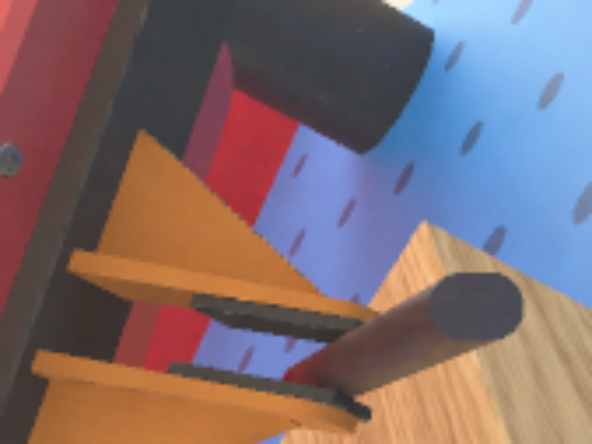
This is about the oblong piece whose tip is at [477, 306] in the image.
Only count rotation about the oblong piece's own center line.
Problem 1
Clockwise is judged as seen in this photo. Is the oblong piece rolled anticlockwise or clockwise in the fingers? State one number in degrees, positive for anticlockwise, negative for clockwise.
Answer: 19

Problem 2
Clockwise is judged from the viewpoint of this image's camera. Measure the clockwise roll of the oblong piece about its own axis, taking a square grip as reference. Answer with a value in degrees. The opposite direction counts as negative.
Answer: -19

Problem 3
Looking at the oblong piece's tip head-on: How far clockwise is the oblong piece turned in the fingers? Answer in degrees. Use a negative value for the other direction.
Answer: -19

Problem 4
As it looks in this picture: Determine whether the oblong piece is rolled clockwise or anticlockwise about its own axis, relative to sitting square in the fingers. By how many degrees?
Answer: 19 degrees anticlockwise
